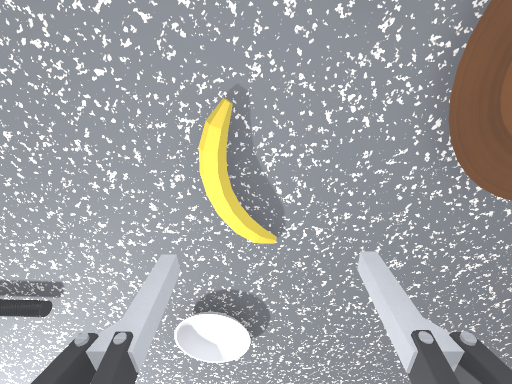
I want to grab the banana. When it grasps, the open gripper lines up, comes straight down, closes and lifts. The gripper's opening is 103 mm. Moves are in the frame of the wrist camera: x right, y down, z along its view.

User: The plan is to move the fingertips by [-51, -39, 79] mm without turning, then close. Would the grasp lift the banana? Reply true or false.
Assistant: false
